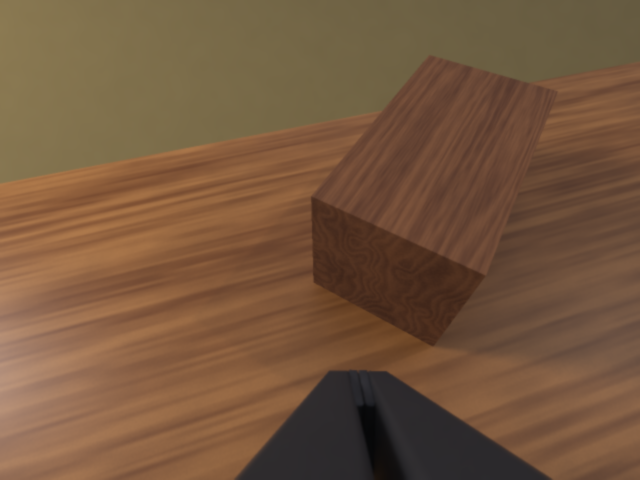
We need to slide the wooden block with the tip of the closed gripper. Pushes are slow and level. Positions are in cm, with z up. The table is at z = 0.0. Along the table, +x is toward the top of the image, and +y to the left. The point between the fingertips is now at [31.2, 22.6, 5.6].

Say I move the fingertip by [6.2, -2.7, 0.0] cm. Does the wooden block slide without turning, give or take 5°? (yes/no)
yes

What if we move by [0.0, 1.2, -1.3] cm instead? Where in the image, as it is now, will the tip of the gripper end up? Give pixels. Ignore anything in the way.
[314, 410]

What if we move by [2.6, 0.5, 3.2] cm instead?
[339, 255]

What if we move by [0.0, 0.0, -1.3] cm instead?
[353, 409]

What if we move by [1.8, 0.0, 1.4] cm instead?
[357, 315]

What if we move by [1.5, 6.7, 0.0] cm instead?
[129, 345]

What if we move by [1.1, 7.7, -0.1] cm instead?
[92, 360]

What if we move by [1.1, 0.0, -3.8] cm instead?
[346, 391]
